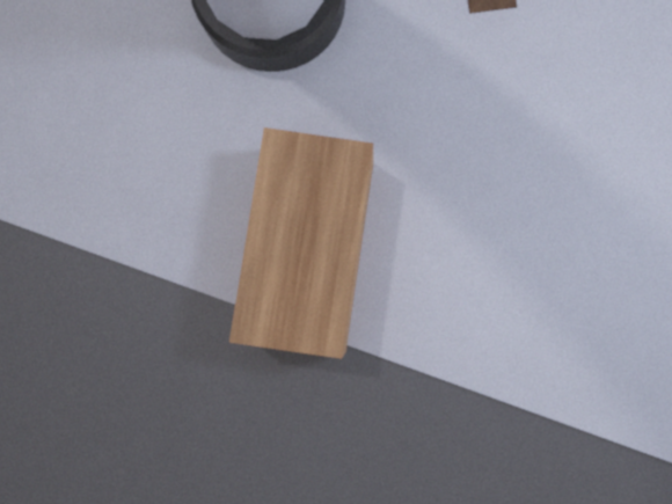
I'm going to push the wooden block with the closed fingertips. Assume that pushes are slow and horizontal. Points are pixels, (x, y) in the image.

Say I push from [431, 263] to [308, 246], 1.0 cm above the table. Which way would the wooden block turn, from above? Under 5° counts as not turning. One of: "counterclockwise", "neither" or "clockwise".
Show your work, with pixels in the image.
In the image, it goes mostly left.
The center of mass is at [307, 245].
The push's line passes through the center of mass.
Pushing left, through the center of mass, slides it with almost no turn.
Answer: neither
